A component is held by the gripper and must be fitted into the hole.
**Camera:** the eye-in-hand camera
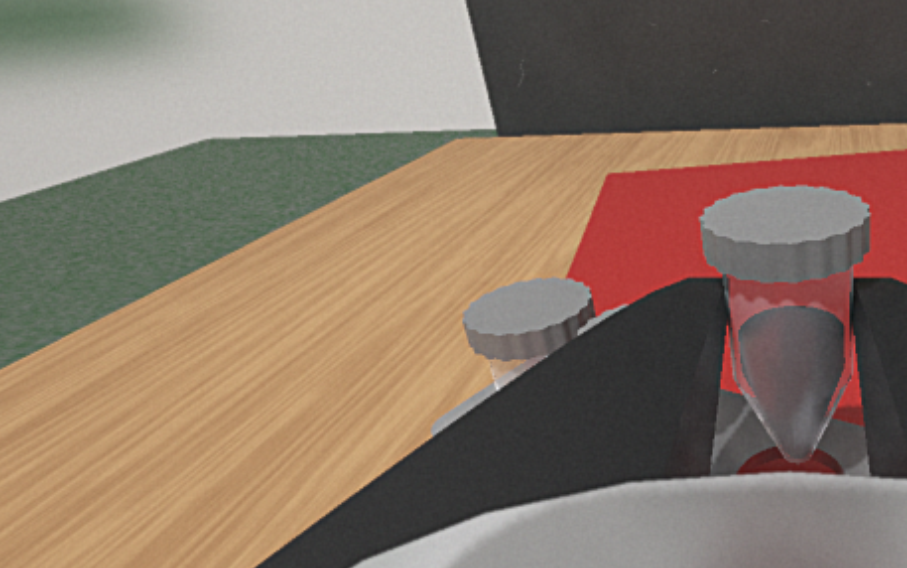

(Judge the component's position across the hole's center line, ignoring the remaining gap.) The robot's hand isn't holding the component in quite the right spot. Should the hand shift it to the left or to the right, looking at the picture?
It should shift it to the left.
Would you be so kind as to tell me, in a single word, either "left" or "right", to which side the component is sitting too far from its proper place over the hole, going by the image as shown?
right
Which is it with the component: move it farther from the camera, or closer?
Move it farther from the camera, 2 mm.
